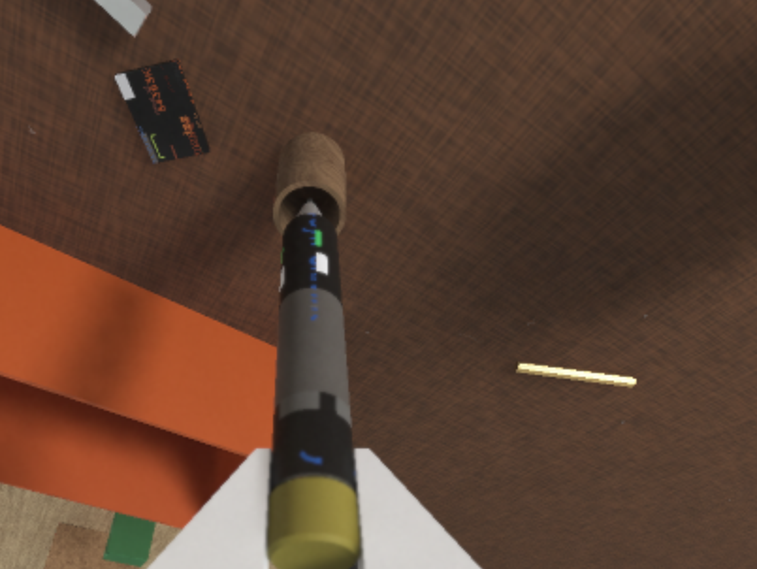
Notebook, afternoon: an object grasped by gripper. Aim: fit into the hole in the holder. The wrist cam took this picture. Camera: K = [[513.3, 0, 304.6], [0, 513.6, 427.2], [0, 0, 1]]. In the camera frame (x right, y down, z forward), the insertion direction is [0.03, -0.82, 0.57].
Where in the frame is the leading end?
(309, 201)
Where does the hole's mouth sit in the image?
(309, 215)
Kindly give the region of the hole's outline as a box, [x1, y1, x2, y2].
[278, 186, 340, 242]
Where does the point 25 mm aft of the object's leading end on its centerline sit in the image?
(309, 238)
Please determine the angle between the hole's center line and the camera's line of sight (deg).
33
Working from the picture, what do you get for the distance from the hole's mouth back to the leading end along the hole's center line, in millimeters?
0.2
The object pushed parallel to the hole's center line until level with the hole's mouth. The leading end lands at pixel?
(309, 200)
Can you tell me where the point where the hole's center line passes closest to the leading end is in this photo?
(309, 216)
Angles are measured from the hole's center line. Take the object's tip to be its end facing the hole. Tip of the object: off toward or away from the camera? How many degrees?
Away, 5°
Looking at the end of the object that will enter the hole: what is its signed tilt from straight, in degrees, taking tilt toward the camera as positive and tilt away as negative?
-5°
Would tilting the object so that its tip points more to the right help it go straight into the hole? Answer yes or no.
yes
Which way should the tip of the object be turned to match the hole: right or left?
Right
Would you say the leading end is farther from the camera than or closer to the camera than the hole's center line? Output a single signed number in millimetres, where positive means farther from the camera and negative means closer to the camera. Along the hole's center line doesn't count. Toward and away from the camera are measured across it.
-6.0
